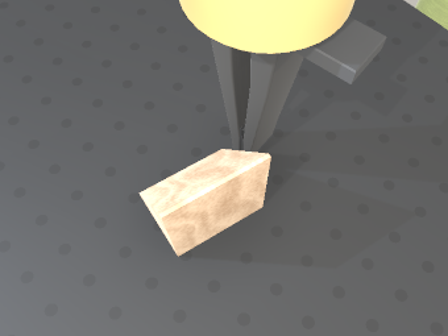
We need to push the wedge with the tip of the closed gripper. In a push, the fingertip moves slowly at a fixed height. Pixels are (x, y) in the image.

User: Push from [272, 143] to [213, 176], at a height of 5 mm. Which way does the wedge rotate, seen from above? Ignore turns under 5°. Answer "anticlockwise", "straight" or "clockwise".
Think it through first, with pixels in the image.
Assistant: In the image, it goes mostly left.
The center of mass is at [205, 195]. Projected to the push's height, it's at [206, 205].
The push's line passes above the center of mass.
Pushing left, above the center of mass, turns it counterclockwise.
Answer: anticlockwise
